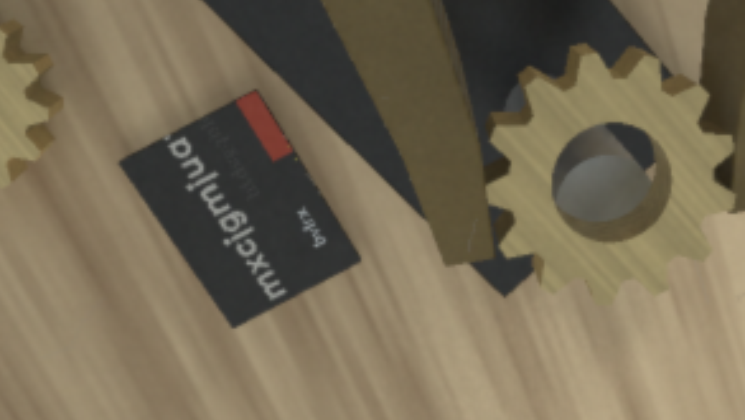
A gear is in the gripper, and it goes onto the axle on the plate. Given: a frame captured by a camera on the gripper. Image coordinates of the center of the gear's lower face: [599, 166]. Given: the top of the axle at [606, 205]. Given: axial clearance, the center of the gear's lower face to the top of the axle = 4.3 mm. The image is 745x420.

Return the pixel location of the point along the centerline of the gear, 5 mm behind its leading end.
[606, 175]
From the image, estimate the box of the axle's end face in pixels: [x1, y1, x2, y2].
[555, 155, 655, 253]
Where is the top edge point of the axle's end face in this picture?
[606, 155]
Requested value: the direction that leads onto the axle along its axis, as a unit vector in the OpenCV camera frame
[-0.19, -0.36, 0.91]
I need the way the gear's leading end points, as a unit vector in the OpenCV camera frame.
[-0.16, -0.32, 0.93]
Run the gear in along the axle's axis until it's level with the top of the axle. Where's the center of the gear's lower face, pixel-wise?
[592, 156]
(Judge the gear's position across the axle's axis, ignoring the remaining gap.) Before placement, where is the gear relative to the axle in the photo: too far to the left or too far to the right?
It's too far to the left.
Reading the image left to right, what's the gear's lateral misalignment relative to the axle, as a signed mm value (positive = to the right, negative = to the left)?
-2 mm
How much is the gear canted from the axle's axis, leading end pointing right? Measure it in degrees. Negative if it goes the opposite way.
2
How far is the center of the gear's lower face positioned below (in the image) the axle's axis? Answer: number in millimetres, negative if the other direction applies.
-6
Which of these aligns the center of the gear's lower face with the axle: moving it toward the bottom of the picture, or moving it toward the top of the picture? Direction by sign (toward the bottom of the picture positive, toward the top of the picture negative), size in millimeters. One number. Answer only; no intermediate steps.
6
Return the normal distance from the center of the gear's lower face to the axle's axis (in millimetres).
6 mm
